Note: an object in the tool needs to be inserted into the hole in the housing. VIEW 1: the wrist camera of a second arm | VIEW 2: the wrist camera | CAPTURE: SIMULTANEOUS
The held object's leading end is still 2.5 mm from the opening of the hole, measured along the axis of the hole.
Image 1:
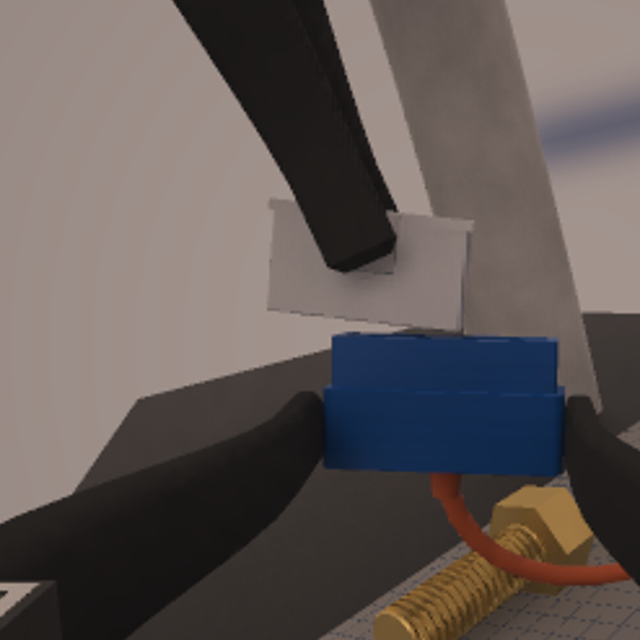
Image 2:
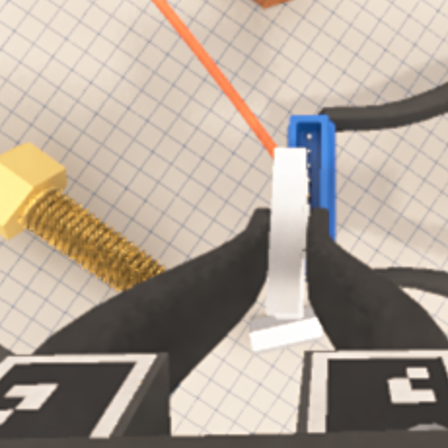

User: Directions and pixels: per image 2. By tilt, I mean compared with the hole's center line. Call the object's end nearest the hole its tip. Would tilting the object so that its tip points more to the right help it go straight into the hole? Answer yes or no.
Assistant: yes
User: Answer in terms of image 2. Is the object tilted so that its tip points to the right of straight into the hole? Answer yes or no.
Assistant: no
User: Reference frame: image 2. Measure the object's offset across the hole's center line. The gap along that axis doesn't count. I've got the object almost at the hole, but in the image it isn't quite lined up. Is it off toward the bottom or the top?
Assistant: bottom
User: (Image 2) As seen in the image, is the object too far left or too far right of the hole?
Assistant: Too far left
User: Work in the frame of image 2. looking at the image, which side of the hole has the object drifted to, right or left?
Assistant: left
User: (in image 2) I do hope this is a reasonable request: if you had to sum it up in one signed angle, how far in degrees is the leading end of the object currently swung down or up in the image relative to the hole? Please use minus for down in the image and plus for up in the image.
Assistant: -5°
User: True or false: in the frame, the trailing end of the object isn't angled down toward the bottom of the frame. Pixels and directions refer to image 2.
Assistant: True
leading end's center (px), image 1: (365, 320)
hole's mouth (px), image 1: (448, 336)
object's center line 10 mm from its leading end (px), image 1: (370, 267)
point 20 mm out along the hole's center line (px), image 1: (450, 228)
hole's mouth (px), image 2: (307, 186)
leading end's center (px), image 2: (292, 245)
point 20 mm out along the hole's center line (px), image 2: (301, 168)
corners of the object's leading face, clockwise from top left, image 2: (283, 178), (307, 179), (302, 318), (275, 318)
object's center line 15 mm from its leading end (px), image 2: (288, 232)
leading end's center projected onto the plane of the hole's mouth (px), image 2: (293, 247)
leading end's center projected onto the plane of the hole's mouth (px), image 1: (365, 333)
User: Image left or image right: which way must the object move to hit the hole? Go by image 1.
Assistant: Image right
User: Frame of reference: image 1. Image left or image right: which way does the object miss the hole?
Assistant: Image left
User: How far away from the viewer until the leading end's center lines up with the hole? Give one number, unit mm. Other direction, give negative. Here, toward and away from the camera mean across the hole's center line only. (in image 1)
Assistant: -7
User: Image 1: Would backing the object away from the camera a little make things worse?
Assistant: Yes
